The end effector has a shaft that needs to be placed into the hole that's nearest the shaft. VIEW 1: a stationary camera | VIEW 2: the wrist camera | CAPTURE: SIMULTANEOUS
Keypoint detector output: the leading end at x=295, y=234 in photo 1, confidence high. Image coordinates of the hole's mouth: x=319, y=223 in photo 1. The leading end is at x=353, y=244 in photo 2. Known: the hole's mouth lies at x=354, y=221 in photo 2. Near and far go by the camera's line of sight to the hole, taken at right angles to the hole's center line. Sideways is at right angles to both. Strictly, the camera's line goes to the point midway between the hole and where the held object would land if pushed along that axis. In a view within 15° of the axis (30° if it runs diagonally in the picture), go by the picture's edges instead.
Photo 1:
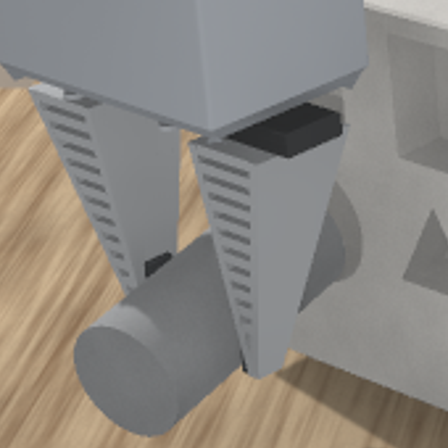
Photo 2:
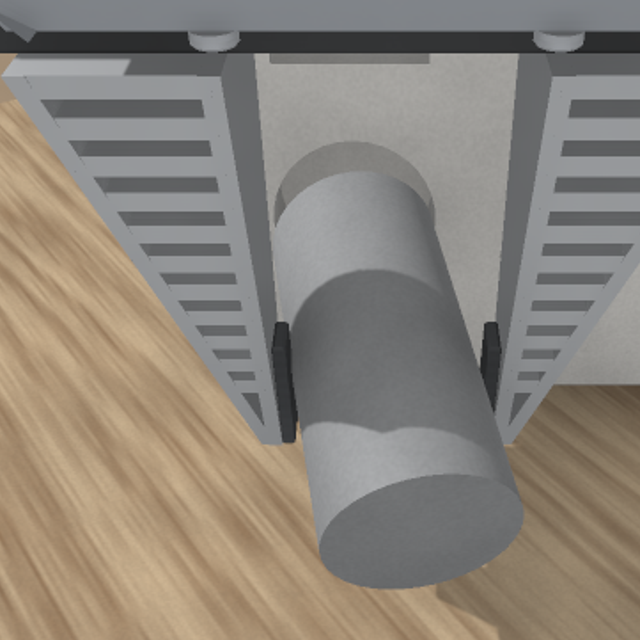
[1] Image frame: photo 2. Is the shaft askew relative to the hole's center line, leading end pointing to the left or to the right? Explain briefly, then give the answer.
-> Leading end at x=353, y=244
50 mm back along its center line: x=403, y=454
If it were straight, that would be at x=345, y=427
The difference has a component of 60.3 px to the right
At about 6.62 px/mm, that's 60.3 / 6.62 = 9.1 mm
Its rear end leans asin(9.1 / 50) = 10° that way, so its leading end points to the left
=> left
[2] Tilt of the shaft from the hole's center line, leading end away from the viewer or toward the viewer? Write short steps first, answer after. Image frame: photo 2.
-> Leading end at x=353, y=244
50 mm back along its center line: x=403, y=454
If it were straight, that would be at x=345, y=427
The difference has a component of 29.9 px away from the viewer
At about 4.83 px/mm, that's 29.9 / 4.83 = 6.2 mm
Its rear end leans asin(6.2 / 50) = 7° that way, so its leading end points toward the viewer
=> toward
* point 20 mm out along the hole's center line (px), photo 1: x=259, y=252
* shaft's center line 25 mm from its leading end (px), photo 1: x=233, y=288
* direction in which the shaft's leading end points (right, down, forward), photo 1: [0.47, -0.42, 0.78]
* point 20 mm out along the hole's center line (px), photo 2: x=351, y=280
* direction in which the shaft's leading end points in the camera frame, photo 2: [-0.17, -0.83, 0.54]
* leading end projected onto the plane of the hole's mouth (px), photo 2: x=355, y=221
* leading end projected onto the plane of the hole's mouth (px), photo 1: x=319, y=223
